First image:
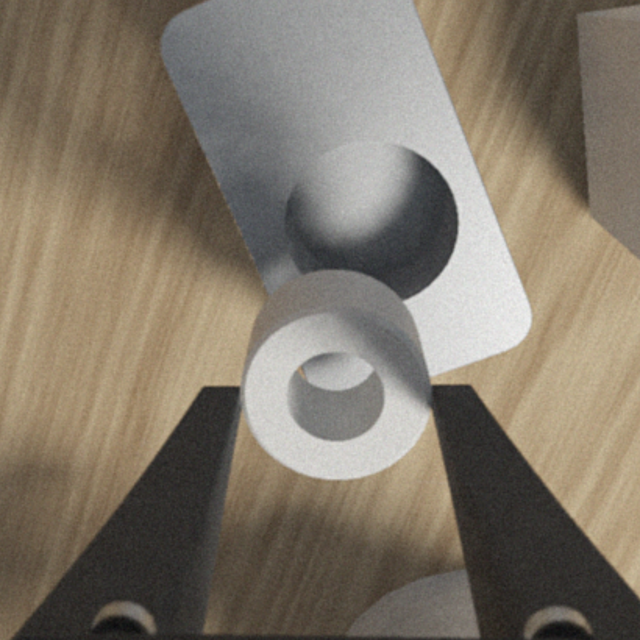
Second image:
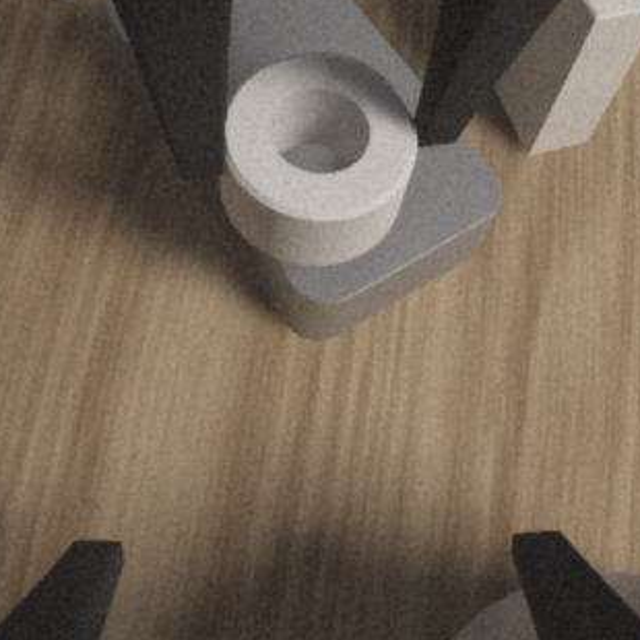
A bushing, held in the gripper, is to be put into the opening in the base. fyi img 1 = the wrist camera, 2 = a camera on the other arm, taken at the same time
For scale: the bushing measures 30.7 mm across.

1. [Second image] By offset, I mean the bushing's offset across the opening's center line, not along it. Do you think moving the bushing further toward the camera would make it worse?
Yes

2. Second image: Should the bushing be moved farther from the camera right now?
Yes
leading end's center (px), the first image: (334, 350)
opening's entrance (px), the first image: (371, 226)
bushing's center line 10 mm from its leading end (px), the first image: (335, 378)
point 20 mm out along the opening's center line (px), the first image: (377, 263)
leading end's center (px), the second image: (311, 183)
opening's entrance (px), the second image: (322, 119)
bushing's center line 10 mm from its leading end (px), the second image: (316, 151)
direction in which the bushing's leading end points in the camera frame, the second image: [-0.03, 0.44, 0.90]
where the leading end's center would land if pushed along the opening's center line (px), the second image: (306, 214)
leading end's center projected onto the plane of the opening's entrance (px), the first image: (334, 323)
